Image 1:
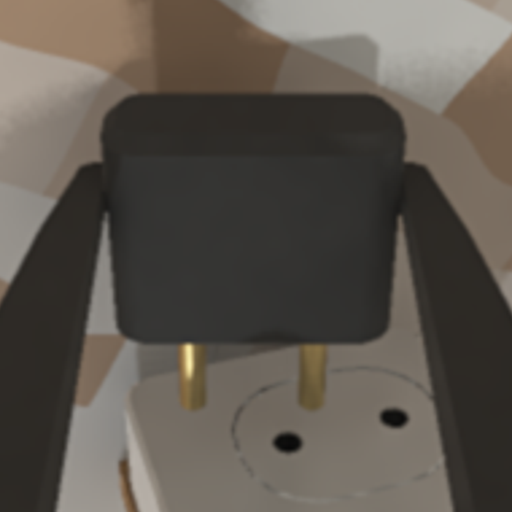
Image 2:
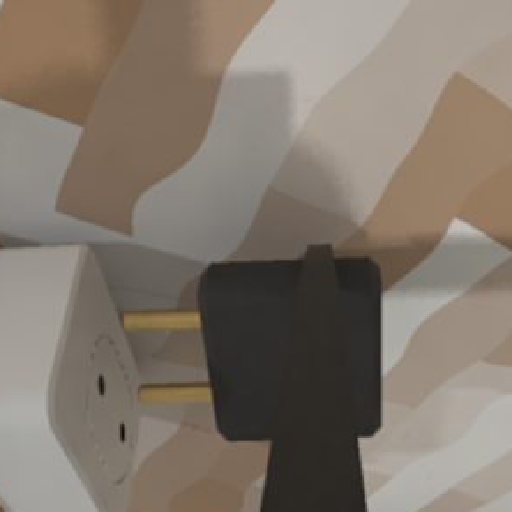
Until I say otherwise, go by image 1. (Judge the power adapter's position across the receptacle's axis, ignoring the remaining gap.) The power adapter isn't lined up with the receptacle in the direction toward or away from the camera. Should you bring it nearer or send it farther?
Farther
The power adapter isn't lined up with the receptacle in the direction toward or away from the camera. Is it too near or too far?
Too near
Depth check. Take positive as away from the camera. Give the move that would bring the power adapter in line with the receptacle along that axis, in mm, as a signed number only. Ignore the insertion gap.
+3
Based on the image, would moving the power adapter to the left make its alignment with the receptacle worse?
Yes
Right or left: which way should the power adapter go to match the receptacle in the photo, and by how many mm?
Right, 15 mm
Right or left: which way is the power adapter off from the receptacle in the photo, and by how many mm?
Left, 15 mm
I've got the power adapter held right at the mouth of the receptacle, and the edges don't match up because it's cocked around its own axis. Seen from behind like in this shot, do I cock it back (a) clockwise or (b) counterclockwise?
b
